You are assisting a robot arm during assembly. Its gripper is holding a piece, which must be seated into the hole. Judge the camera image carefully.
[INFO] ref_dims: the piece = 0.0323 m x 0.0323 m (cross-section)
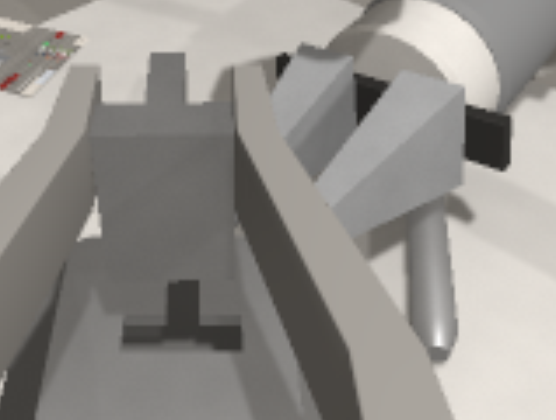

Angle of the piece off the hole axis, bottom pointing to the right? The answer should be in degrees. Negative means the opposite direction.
1.2
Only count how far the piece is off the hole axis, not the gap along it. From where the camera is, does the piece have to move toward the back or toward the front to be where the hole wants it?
front
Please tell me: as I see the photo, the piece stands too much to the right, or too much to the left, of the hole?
Too much to the left
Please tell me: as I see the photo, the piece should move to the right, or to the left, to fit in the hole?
To the right
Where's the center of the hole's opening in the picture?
(183, 301)
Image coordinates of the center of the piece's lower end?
(173, 232)
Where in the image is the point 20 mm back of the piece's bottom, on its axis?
(169, 177)
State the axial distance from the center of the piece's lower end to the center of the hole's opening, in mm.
23.2
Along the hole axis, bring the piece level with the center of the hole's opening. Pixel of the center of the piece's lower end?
(174, 291)
